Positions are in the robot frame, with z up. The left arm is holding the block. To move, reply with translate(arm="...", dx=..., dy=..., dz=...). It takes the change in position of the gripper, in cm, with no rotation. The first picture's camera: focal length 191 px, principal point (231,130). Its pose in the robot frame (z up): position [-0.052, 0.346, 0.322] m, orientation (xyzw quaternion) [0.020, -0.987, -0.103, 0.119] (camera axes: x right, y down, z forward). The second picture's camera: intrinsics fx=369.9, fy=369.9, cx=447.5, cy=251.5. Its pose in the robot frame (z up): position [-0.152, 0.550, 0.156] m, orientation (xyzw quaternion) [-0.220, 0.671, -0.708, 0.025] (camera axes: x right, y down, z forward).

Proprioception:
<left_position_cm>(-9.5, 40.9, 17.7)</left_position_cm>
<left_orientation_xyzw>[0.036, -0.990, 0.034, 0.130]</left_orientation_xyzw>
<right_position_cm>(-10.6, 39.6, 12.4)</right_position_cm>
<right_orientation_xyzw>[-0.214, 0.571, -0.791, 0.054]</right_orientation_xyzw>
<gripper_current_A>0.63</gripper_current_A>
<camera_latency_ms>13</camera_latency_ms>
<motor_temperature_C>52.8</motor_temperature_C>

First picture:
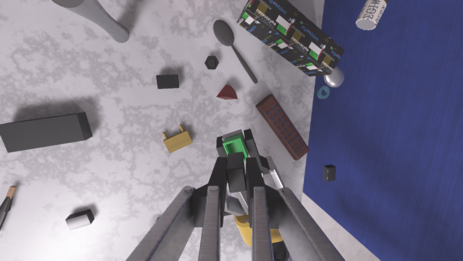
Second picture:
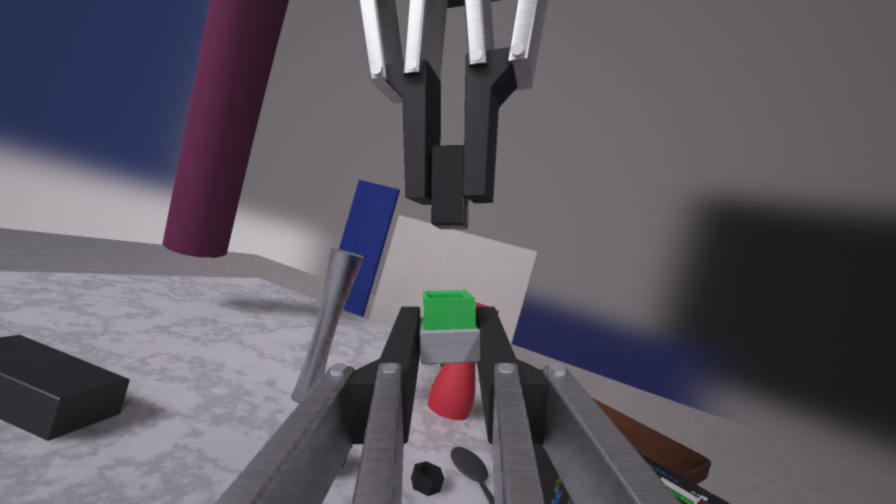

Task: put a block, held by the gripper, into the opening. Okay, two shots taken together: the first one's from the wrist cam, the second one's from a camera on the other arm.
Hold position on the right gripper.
translate(arm="right", dx=0.0, dy=0.0, dz=0.0)
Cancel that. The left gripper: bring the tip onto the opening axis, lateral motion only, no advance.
translate(arm="left", dx=0.1, dy=0.2, dz=-0.1)
